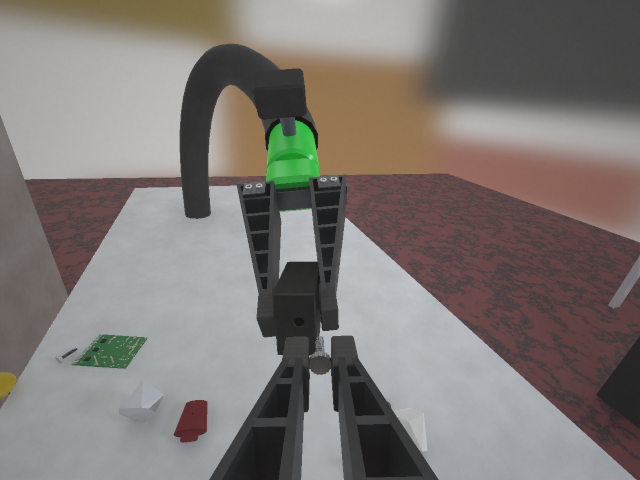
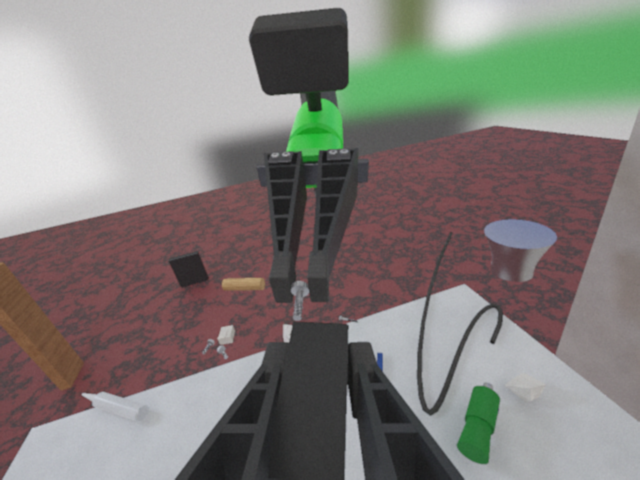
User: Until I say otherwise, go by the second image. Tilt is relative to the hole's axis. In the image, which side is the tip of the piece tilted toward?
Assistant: Right

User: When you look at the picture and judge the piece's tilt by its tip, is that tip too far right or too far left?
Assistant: The tip is too far right.

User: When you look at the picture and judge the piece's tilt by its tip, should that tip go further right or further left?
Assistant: The tip should go further left.

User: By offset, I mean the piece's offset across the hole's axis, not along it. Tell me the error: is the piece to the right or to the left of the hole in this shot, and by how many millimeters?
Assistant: To the left, 11 millimeters

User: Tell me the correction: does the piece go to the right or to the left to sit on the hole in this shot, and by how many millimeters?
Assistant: To the right, 11 millimeters

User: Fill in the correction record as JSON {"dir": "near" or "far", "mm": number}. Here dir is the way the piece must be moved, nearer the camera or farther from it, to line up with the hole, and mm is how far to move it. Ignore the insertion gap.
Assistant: {"dir": "near", "mm": 4}

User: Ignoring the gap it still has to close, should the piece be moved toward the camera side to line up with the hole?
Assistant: Yes
